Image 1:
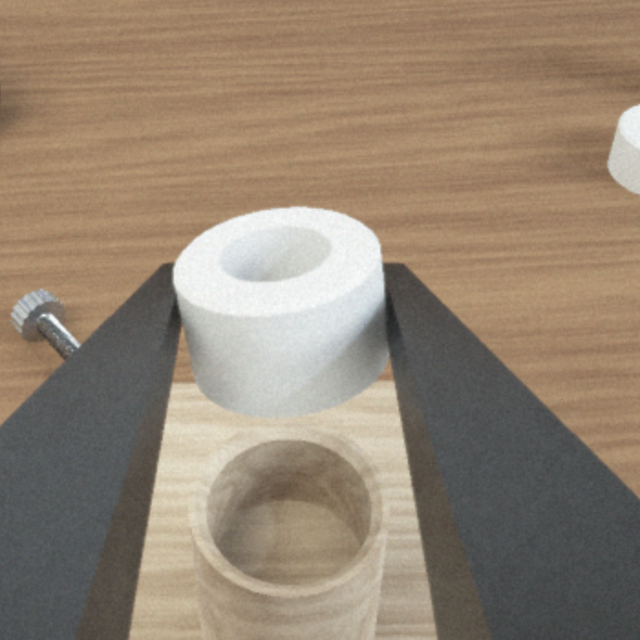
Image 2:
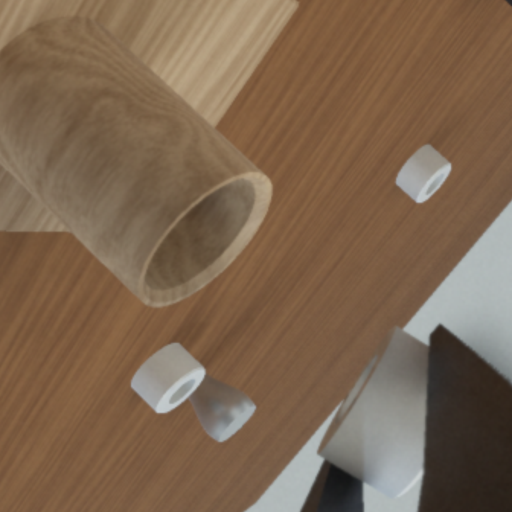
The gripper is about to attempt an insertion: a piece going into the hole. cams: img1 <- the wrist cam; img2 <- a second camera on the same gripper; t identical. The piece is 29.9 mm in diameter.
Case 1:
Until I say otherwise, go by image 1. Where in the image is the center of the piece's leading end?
[290, 354]
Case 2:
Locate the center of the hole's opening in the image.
[289, 502]
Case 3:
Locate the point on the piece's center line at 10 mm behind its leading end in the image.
[282, 298]
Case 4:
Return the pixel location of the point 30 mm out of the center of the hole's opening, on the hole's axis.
[289, 399]
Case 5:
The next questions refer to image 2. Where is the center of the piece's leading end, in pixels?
[356, 389]
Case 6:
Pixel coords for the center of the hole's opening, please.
[208, 241]
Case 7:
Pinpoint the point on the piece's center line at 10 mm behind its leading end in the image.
[398, 415]
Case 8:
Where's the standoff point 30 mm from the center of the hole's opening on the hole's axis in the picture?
[310, 339]
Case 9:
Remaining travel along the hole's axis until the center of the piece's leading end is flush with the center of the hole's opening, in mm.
44 mm
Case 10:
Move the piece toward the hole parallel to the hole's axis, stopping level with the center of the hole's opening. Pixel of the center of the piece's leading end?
[201, 242]
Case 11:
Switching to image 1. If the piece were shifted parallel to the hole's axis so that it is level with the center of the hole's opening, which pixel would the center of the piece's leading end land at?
[289, 515]
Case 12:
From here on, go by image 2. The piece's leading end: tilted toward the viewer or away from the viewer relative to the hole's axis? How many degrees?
11° toward
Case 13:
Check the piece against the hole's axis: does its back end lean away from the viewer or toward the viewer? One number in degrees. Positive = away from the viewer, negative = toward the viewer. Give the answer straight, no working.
11
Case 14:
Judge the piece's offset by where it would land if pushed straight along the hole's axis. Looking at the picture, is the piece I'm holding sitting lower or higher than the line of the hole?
lower
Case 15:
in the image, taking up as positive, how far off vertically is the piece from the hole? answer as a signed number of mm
-1 mm
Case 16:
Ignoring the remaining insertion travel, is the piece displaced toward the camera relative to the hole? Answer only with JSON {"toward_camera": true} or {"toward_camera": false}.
{"toward_camera": true}
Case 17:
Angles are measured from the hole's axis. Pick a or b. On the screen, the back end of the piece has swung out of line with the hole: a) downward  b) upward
b
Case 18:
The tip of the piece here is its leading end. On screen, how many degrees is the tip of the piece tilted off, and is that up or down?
12°, down
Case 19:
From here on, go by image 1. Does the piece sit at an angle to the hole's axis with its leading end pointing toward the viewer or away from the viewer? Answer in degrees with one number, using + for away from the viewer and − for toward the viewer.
-15
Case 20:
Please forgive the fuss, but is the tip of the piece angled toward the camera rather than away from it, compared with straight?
Yes
